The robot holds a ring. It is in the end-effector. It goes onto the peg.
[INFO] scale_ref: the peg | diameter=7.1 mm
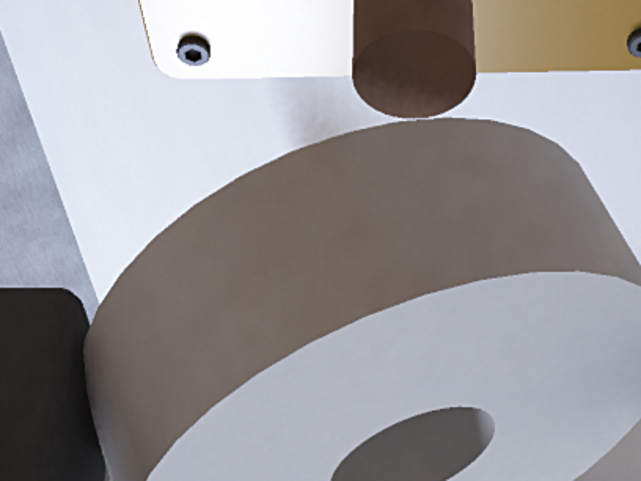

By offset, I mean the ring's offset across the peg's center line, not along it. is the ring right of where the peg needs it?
no
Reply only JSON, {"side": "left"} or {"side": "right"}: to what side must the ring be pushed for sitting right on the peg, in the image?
{"side": "right"}
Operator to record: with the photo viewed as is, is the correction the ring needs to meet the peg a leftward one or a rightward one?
Rightward
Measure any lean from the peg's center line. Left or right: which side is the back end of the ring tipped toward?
Right
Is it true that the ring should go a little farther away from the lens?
No
